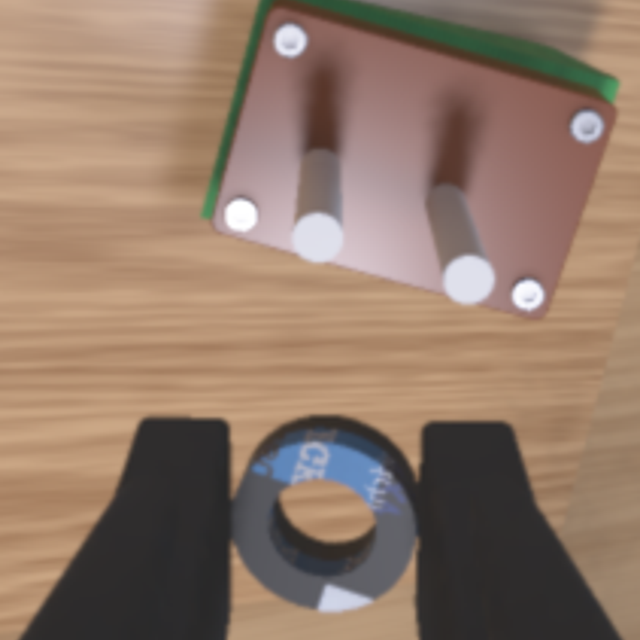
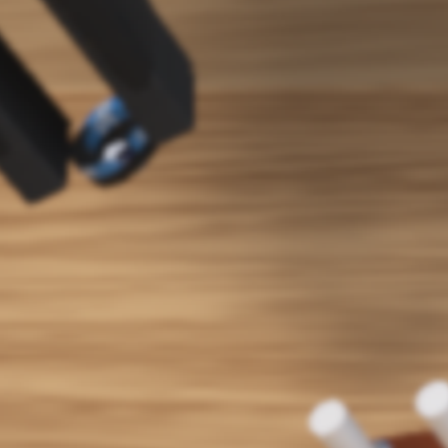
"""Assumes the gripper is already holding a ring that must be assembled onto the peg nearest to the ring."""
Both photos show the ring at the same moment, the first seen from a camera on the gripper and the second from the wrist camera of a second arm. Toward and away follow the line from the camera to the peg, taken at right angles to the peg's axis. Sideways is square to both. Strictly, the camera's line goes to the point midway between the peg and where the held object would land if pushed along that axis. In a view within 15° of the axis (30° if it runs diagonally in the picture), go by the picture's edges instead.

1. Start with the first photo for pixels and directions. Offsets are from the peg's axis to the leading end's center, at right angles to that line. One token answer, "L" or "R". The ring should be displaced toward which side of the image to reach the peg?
L

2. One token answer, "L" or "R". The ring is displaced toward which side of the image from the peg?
R

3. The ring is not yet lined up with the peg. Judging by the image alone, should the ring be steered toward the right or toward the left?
Toward the left

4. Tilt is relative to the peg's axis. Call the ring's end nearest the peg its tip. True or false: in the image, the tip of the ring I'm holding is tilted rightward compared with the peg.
True
